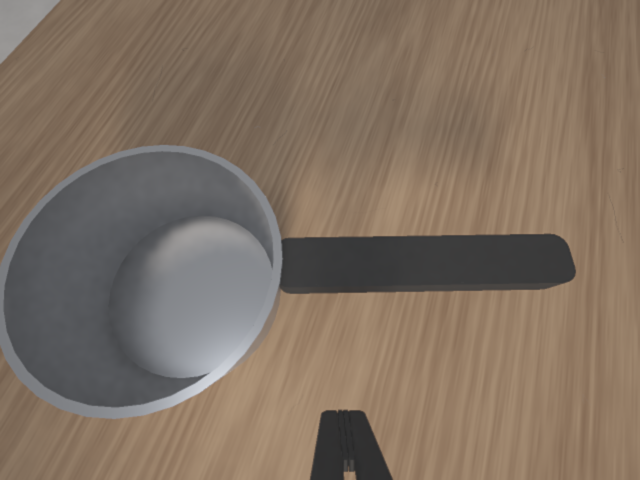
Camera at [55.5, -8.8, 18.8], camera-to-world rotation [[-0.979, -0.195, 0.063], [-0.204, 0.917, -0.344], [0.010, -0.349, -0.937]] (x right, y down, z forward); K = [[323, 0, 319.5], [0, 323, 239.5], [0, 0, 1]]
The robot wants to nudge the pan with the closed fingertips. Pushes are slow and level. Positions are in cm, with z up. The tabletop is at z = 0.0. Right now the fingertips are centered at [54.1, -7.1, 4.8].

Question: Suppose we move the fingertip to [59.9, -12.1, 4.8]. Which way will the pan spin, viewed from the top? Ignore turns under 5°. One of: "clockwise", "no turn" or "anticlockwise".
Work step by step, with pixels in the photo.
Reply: The push goes from [342, 414] to [236, 260].
In the photo, it goes mostly up.
The center of mass is at [196, 281]. Projected to the push's height, it's at [178, 269].
The push's line passes right of the center of mass.
Pushing up, right of the center of mass, turns it counterclockwise.
Answer: anticlockwise

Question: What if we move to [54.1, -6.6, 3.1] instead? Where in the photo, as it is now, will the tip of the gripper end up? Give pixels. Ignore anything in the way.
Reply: [338, 419]

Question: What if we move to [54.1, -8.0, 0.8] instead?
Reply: [340, 382]

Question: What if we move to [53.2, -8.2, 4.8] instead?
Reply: [371, 388]

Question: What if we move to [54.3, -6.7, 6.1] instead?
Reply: [338, 431]

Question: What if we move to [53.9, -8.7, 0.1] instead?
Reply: [344, 368]

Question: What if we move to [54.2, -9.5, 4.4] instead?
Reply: [350, 350]

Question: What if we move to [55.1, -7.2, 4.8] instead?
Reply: [318, 405]
